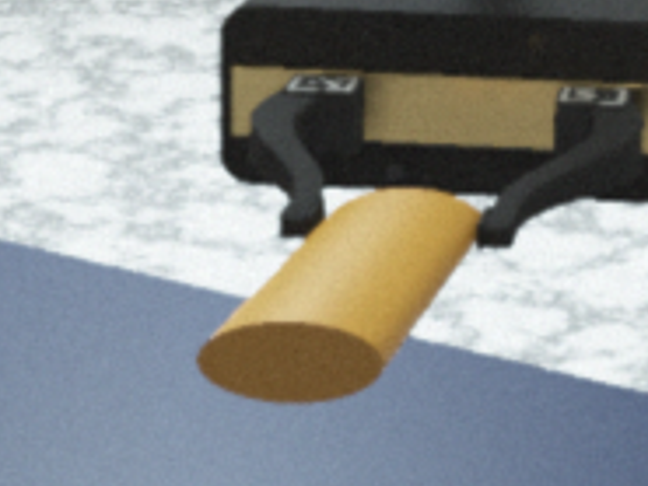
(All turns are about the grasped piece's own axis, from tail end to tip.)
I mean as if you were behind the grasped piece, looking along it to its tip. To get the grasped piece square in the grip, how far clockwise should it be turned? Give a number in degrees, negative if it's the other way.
-4

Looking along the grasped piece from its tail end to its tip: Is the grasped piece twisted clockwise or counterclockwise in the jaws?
Clockwise
